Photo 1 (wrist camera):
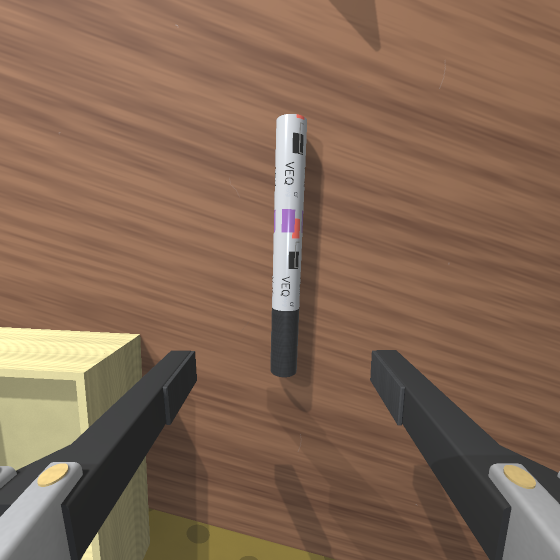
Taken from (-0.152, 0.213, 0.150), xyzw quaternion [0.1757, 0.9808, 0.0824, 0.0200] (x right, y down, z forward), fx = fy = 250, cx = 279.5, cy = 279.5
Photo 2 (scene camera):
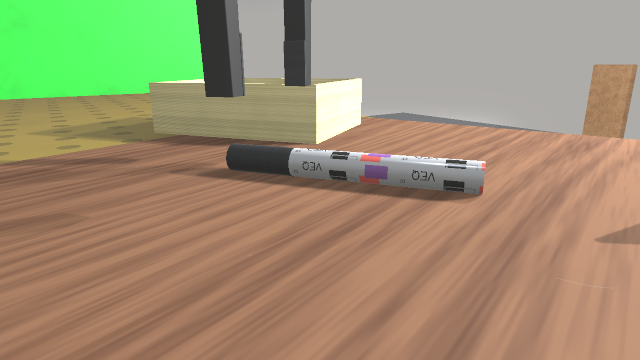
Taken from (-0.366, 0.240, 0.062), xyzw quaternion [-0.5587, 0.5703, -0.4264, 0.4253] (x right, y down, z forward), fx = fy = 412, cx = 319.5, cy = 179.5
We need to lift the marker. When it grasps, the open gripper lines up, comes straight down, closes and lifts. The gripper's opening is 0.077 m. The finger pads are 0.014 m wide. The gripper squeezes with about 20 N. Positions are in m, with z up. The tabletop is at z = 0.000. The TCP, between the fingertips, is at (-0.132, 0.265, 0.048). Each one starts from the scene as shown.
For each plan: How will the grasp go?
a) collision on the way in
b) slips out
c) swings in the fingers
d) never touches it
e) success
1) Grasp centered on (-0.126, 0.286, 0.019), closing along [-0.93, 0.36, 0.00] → d
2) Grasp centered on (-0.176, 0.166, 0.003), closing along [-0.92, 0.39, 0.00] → e
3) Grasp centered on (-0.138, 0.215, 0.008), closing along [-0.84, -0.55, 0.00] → a
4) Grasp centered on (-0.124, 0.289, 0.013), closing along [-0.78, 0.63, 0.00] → b
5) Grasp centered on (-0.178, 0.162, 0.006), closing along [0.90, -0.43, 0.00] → e
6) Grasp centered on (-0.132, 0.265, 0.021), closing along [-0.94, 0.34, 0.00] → d
